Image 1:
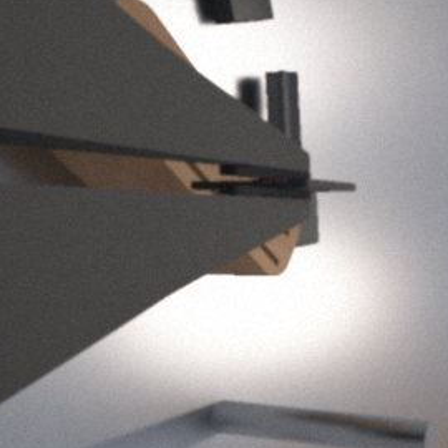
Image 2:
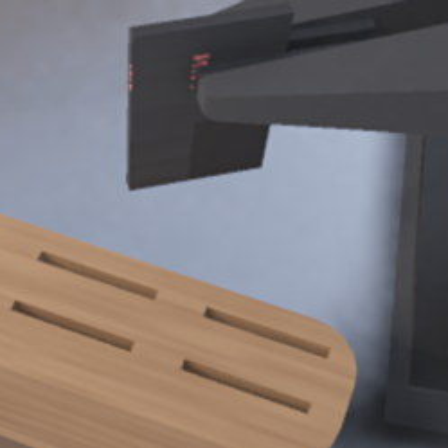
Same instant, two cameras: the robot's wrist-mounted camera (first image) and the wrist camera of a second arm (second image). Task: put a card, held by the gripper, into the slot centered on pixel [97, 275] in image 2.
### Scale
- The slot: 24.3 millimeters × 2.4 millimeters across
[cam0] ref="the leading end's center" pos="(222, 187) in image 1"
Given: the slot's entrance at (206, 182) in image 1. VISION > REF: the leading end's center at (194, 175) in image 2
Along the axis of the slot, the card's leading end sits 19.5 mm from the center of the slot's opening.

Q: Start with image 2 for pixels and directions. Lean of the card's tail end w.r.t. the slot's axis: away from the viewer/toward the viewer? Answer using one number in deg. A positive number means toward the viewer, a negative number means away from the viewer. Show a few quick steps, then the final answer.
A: Leading end at (194, 175)
30 mm back along its center line: (210, 30)
If it were straight, that would be at (209, 34)
The difference has a component of 4.0 px away from the viewer
At about 5.0 px/mm, that's 4.0 / 5.0 = 0.8 mm
Its tail end leans asin(0.8 / 30) = 2° that way, so its leading end points toward the viewer
Answer: -2
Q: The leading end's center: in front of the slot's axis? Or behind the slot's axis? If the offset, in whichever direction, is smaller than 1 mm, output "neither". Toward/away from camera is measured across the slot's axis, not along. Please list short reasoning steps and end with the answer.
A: Image 2: leading end at (194, 175), slot at (97, 275)
Image 1: leading end at (222, 187), slot at (206, 182)
Let g be the gap along the axis, d the offset away from image 2's camera, and s the offset to the right in image 2
s ≈ 17.2 mm
In image 2 it looks 16.3 mm out along the axis: 0.57 g + 0.82 d - 0.07 s = 16.3
In image 1 it looks 3.7 mm out along the axis: 0.79 g - 0.21 d - 0.58 s = 3.7
Solving: g = 19.4 mm, d = 7.9 mm
Answer: behind
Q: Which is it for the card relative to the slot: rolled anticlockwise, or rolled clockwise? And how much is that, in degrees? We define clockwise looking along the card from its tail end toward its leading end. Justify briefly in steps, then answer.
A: Across its leading end, its midline runs from (127, 187) to (259, 164)
Matched to the slot, that would run from (130, 155) to (259, 196)
So it's rolled about 35° anticlockwise
Answer: 35 degrees anticlockwise
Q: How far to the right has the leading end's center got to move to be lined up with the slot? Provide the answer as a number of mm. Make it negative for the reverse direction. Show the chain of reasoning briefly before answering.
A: Leading end at (194, 175), slot at (97, 275)
Gap along the axis ≈ 19.5 mm
Pushed straight in, it lands at (187, 243)
Its miss has a component of 89.3 px to the right
Scale that way ≈ 5.18 px/mm
Offset = 89.3 / 5.18 = 17.2 mm
Answer: -17.2
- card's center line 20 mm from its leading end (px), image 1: (289, 186)
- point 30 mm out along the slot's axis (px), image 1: (295, 177)
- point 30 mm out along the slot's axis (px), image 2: (91, 167)
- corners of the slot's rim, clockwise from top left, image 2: (41, 250), (158, 290), (154, 300), (36, 260)
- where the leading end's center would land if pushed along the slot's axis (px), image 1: (161, 190)
